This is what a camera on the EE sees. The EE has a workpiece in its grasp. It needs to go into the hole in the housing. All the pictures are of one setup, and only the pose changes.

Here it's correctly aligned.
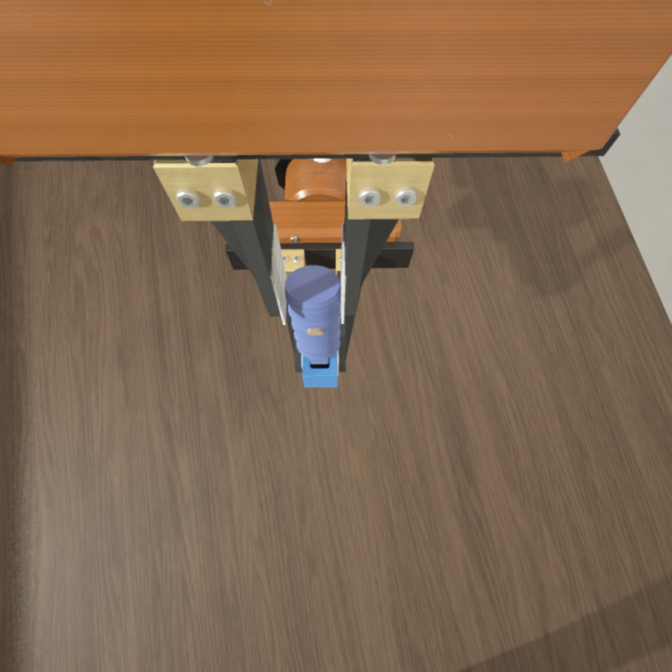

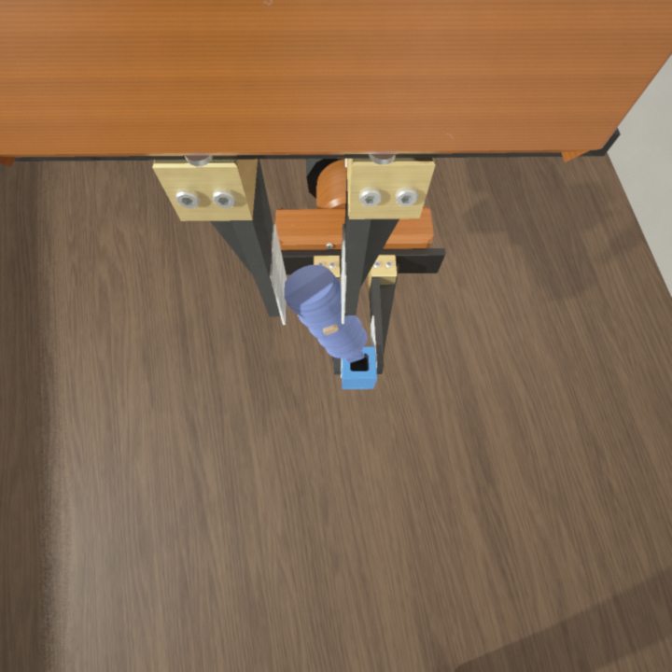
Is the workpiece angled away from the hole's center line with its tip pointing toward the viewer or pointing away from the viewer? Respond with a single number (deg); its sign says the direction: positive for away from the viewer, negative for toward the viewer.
+3

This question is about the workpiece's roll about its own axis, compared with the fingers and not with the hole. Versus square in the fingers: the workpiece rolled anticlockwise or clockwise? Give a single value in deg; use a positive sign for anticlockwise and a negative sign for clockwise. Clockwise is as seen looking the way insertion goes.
+13

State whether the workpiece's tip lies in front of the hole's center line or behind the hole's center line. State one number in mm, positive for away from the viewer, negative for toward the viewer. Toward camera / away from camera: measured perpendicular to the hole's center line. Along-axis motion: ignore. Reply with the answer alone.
-1.3
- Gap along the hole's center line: 17.3 mm

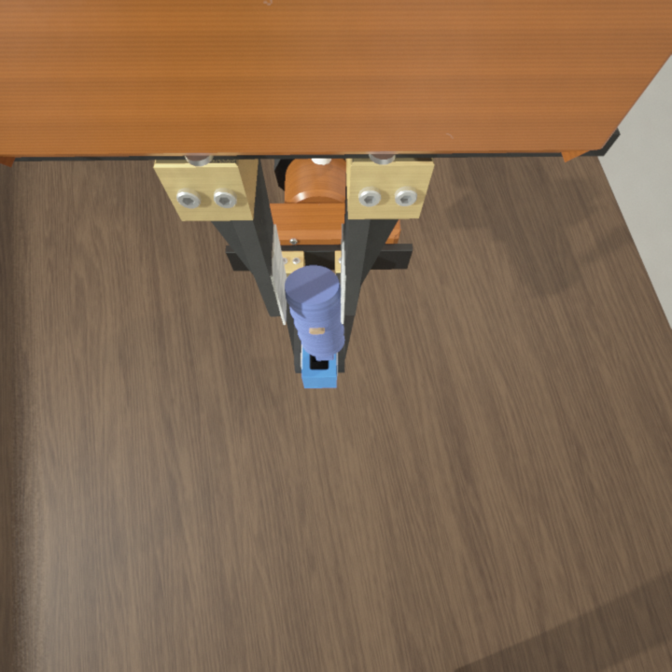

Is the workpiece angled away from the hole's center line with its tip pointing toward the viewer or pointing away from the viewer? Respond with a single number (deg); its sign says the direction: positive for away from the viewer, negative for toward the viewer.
+1

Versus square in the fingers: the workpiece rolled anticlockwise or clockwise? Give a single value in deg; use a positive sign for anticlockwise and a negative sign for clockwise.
0

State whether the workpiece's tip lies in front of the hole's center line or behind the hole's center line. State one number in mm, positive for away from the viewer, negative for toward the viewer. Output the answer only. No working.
+1.7
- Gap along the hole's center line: 8.6 mm

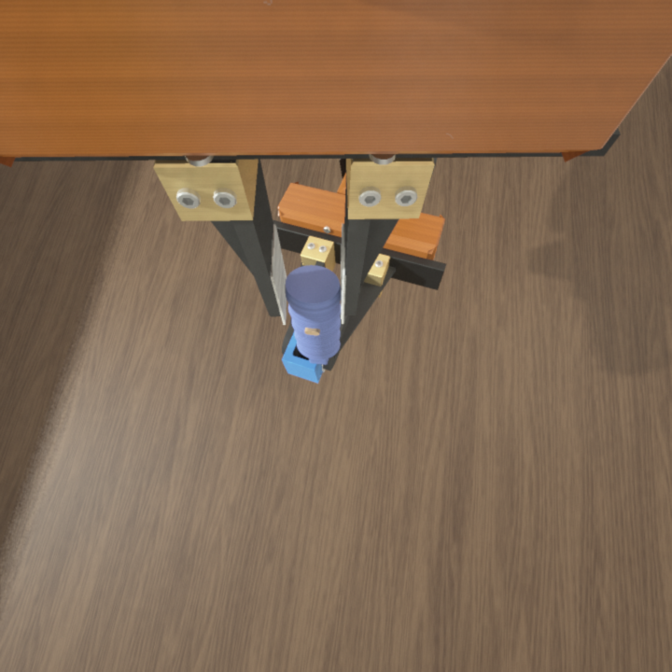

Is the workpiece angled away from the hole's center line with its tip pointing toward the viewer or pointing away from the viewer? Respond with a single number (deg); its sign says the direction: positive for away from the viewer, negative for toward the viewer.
+2

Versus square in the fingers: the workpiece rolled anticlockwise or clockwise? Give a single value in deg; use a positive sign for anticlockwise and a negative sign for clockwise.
-7

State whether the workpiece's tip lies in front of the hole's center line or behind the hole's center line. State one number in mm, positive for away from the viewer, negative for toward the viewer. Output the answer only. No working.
-6.6
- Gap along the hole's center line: 0.5 mm

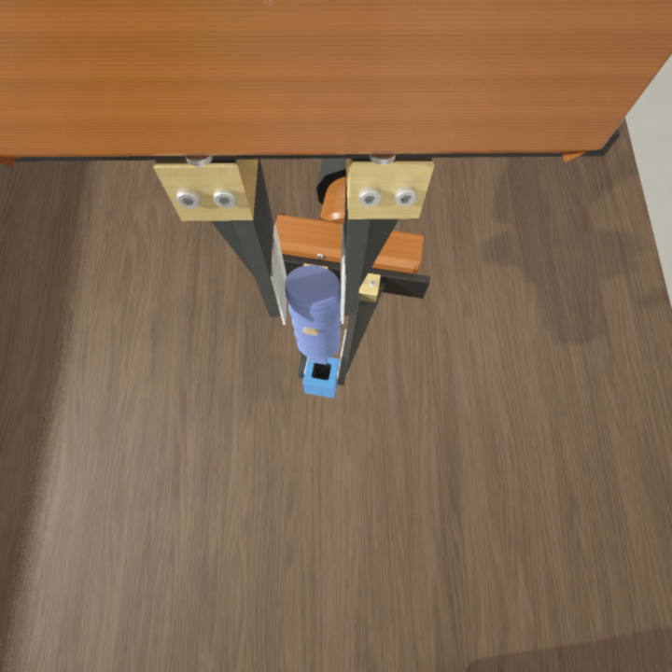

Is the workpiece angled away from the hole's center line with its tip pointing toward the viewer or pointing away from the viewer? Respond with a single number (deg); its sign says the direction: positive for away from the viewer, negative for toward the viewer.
0

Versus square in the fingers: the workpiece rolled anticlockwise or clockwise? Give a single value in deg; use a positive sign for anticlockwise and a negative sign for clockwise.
-11

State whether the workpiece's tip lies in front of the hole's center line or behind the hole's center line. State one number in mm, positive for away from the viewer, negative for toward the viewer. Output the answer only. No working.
-0.5
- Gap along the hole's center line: 28.8 mm

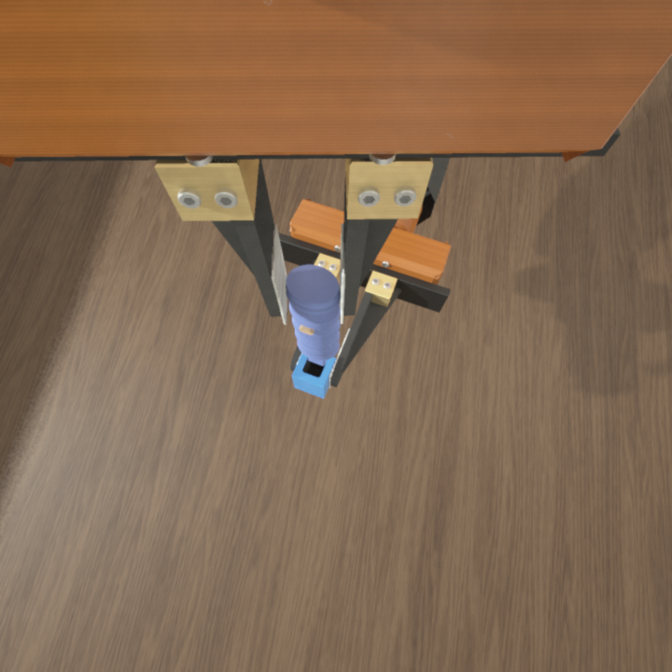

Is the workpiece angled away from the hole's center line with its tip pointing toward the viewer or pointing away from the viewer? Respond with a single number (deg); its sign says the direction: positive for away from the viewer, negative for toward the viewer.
+1

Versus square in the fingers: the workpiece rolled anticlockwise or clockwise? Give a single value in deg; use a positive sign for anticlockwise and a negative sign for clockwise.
-23

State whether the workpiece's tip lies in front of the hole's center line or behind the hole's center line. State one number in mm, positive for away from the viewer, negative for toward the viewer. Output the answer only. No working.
+2.0
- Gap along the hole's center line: 11.2 mm

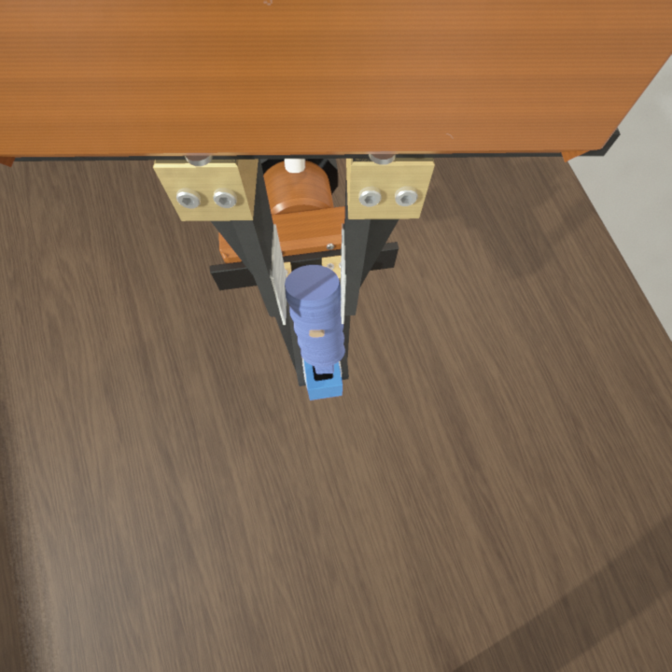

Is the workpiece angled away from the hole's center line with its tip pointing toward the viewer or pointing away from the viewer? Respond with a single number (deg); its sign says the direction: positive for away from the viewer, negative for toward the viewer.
-5

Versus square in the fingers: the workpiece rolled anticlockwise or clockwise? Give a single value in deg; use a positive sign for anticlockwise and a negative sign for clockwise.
0

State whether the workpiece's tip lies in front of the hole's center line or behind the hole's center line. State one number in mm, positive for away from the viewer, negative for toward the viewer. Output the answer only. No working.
+0.4
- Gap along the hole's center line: 7.6 mm
